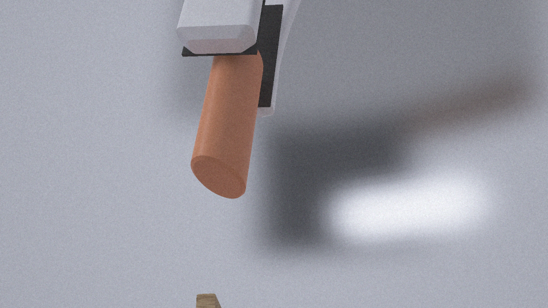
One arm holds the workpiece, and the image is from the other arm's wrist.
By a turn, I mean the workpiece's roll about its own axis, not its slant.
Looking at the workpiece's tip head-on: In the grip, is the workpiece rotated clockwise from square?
no
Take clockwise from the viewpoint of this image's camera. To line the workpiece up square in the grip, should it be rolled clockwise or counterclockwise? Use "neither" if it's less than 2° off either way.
clockwise
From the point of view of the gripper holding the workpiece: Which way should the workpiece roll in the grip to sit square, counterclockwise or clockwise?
counterclockwise
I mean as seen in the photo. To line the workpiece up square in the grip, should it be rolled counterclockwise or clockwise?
clockwise
